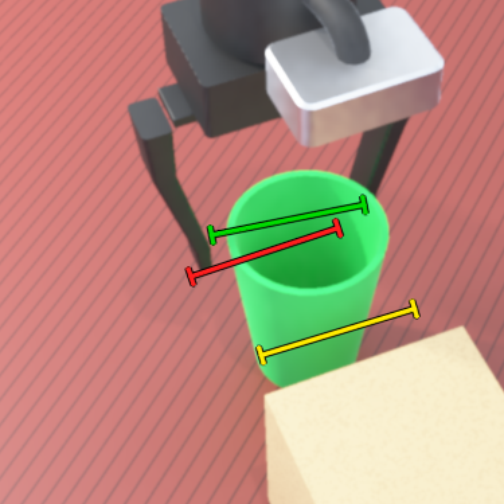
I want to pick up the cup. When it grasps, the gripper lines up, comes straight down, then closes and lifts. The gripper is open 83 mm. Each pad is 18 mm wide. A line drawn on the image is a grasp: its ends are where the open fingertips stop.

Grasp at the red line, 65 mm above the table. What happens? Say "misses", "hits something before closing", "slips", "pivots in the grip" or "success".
hits something before closing
